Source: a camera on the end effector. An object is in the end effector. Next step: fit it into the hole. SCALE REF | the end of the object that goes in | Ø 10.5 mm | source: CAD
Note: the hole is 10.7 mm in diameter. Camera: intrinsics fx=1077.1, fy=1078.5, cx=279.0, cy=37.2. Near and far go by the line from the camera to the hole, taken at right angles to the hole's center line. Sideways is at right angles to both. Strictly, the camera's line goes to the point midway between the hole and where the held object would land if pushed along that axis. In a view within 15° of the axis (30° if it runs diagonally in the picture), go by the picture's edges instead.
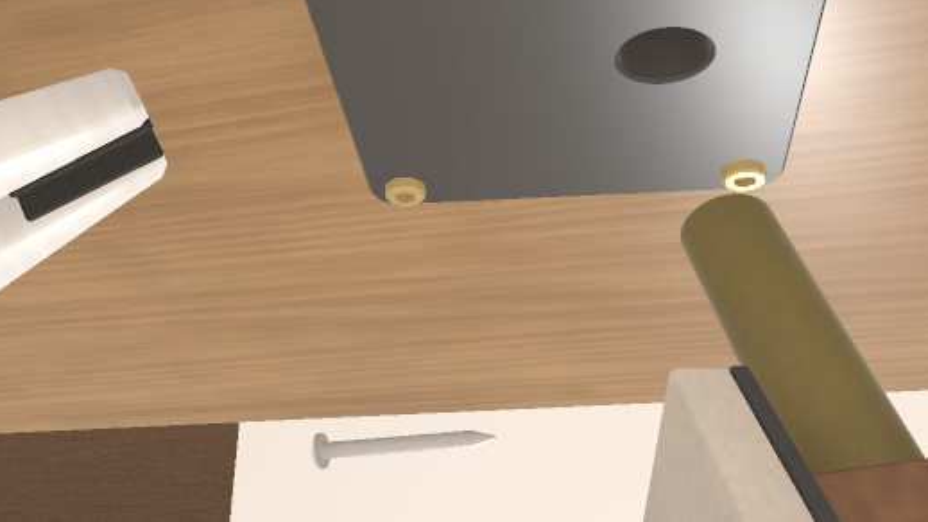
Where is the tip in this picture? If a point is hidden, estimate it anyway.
(727, 230)

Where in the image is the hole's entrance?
(664, 56)

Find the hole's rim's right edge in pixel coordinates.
(711, 49)

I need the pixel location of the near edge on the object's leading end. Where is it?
(717, 196)

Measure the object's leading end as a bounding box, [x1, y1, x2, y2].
[680, 193, 774, 265]

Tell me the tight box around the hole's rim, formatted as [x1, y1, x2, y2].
[618, 29, 711, 81]

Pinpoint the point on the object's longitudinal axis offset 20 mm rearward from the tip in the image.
(802, 366)

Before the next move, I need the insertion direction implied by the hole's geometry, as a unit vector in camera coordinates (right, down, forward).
[0.08, -0.80, 0.60]

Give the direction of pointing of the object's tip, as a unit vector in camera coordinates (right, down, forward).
[0.00, -0.50, 0.87]

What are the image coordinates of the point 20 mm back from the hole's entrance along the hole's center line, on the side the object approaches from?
(689, 204)

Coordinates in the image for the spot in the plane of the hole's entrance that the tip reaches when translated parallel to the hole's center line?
(698, 81)

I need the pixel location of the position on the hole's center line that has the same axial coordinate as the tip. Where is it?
(690, 207)

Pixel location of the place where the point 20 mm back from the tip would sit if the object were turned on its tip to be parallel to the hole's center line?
(761, 409)

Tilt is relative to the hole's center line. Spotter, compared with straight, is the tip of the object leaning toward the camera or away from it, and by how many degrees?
Away from the camera, 20°

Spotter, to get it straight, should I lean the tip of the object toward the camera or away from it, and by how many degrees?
Toward the camera, 20°

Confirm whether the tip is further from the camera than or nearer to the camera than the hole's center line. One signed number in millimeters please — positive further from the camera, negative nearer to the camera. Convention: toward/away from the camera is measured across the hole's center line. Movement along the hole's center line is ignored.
+6

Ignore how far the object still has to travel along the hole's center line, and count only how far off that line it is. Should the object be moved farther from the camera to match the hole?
No
